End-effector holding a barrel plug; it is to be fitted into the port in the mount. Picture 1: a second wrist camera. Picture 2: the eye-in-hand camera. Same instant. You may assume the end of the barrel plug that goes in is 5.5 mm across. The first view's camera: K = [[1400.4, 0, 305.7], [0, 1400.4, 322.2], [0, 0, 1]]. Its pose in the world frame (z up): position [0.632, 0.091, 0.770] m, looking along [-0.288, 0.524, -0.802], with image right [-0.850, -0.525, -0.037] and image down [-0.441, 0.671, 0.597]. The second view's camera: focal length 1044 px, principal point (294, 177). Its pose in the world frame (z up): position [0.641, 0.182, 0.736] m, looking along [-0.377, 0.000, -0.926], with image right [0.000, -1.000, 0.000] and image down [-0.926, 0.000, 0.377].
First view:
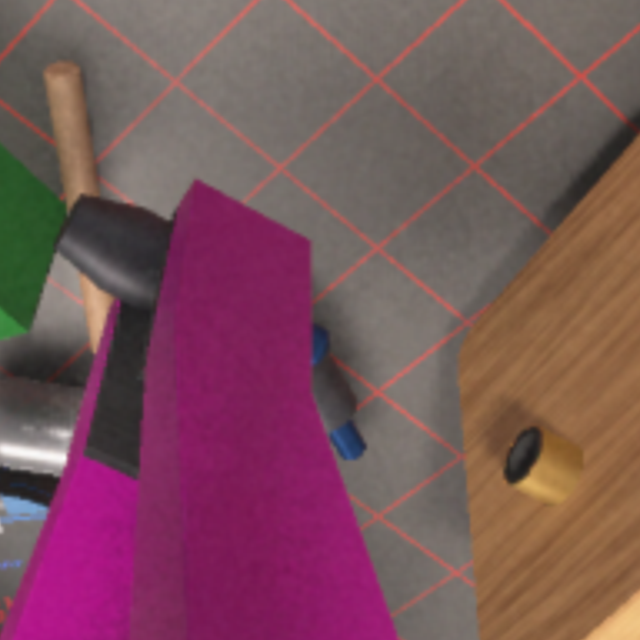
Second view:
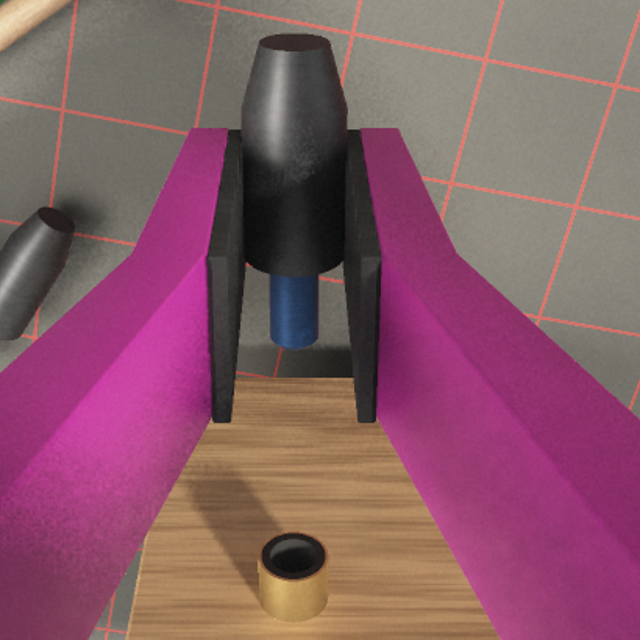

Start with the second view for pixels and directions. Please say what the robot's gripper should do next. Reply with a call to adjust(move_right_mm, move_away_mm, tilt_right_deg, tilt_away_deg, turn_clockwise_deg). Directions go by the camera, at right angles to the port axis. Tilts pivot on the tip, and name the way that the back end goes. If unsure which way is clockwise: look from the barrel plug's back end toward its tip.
adjust(-0.1, 0.1, 0, 0, 0)
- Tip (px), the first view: (321, 351)
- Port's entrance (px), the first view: (522, 454)
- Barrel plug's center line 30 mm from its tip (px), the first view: (103, 239)
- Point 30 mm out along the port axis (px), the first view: (325, 353)
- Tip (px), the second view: (294, 341)
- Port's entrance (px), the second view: (293, 555)
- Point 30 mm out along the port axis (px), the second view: (293, 345)
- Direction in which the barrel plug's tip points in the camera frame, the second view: [0.00, 0.93, 0.38]
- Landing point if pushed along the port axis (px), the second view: (294, 556)
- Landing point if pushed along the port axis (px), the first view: (523, 454)
